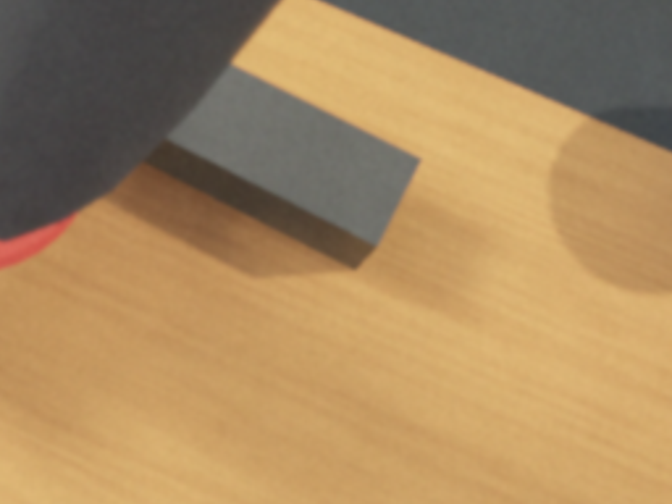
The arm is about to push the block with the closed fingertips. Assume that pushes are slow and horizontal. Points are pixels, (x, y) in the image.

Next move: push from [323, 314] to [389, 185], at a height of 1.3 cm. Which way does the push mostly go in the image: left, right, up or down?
up

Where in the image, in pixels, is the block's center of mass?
[260, 154]

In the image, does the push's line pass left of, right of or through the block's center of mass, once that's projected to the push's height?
Right of it

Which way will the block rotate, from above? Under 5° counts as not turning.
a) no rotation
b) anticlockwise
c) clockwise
b
